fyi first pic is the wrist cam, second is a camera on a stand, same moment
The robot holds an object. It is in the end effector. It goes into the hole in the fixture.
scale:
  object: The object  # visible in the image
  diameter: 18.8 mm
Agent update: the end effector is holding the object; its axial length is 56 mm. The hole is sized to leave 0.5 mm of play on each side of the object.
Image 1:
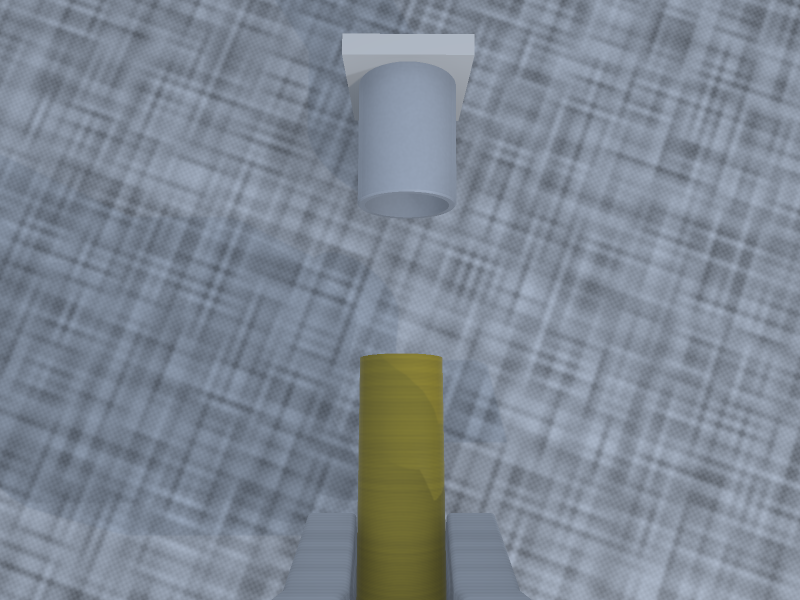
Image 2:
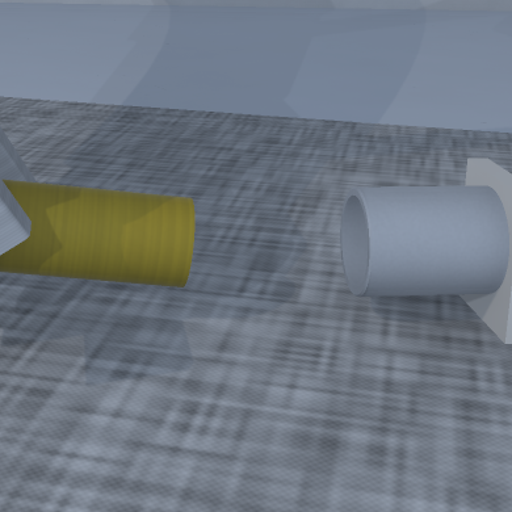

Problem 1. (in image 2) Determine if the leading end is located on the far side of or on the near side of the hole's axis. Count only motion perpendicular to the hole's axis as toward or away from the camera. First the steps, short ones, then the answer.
Image 2: leading end at (186, 242), hole at (354, 241)
Image 1: leading end at (401, 358), hole at (406, 206)
Let g be the gap along the axis, d the offset away from image 2's camera, and s the offset downward in image 2
s ≈ -0.5 mm
In image 2 it looks 34.5 mm out along the axis: 0.96 g + 0.27 d = 34.5
In image 1 it looks -1.2 mm across the axis (right is positive): -0.94 d + 0.33 s = -1.2
Solving: g = 35.6 mm, d = 1.1 mm
So: far side
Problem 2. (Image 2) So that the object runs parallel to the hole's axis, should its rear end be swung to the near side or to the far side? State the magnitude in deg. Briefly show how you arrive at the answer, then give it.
If it were straight, the object would be seen about 84° from end-on
It's seen about 81° from end-on
Its rear end leans 84 - 81 = 3° to the near side, so its leading end points to the far side
So: 3° to the far side
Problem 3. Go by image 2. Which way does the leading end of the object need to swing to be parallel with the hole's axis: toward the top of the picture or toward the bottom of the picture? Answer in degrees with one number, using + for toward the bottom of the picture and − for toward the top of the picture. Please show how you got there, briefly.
Leading end at (186, 242)
30 mm back along its center line: (42, 229)
If it were straight, that would be at (41, 245)
The difference has a component of 15.8 px toward the top of the picture
At about 4.89 px/mm, that's 15.8 / 4.89 = 3.2 mm
Its rear end leans asin(3.2 / 30) = 6° that way, so its leading end points toward the bottom of the picture
So: -6
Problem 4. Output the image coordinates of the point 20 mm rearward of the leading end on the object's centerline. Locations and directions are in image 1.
(401, 449)
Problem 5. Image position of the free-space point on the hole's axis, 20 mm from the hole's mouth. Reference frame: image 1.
(406, 290)
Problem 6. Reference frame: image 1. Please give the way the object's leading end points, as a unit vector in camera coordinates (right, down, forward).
[0.00, -0.98, 0.21]
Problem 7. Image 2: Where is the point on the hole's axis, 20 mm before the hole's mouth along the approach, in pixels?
(260, 243)
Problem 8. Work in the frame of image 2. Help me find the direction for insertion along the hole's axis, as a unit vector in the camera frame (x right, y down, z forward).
[0.99, -0.01, 0.11]
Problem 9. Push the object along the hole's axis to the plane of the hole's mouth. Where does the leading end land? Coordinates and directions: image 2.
(352, 239)
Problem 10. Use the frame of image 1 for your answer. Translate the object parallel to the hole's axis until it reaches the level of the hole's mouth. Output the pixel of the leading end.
(402, 206)
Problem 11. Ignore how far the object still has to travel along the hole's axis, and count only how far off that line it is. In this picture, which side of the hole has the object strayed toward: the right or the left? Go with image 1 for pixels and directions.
It has strayed toward the left.
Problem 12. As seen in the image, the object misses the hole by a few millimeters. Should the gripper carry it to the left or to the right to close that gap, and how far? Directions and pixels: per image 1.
To the right, 1.2 mm
